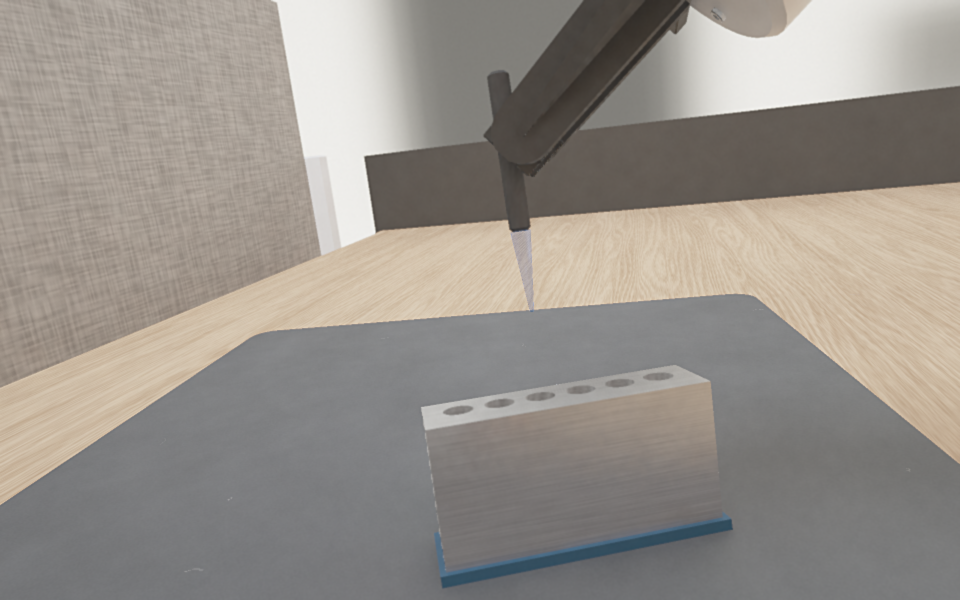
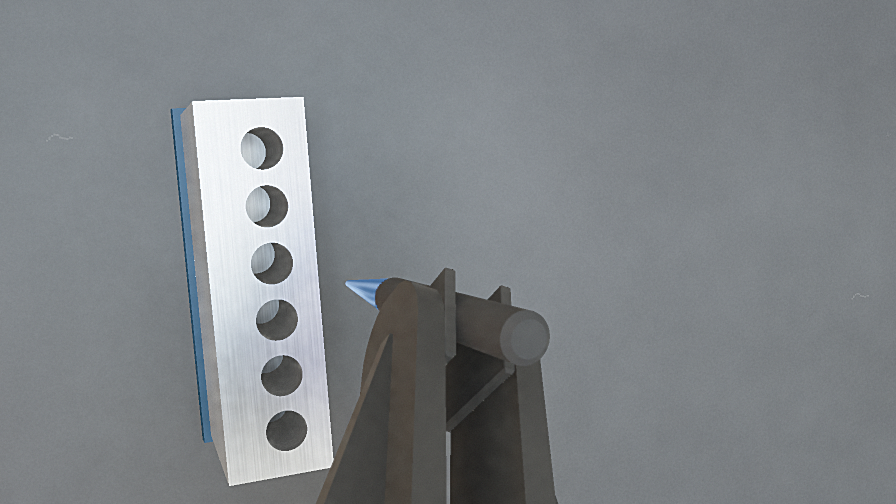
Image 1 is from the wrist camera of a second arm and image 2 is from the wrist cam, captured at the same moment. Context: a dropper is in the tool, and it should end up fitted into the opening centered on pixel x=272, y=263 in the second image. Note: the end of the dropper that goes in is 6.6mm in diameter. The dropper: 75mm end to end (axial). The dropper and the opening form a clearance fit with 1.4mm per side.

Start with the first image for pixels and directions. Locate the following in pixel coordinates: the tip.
[532, 311]
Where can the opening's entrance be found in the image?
[540, 396]
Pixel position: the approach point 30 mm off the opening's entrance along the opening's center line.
[528, 299]
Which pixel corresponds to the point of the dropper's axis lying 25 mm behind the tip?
[520, 233]
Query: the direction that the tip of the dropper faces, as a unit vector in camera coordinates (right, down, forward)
[0.15, 0.99, 0.07]
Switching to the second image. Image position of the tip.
[348, 283]
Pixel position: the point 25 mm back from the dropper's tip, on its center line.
[390, 296]
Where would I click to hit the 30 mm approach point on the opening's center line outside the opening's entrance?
[297, 277]
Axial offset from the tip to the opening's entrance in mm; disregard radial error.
24.5 mm
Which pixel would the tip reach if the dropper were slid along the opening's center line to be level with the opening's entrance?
[322, 271]
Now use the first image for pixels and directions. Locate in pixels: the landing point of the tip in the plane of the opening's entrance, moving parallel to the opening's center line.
[541, 386]
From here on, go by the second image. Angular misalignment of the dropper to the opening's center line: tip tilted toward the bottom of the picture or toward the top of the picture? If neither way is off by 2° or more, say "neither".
neither
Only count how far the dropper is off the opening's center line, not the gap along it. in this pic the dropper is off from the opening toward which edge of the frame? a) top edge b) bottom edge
b
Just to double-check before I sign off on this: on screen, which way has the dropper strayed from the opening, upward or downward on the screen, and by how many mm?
Downward, 2.2 mm
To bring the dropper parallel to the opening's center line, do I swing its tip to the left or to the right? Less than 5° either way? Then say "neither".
neither
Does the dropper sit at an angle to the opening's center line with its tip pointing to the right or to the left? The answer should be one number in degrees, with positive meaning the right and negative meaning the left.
-3
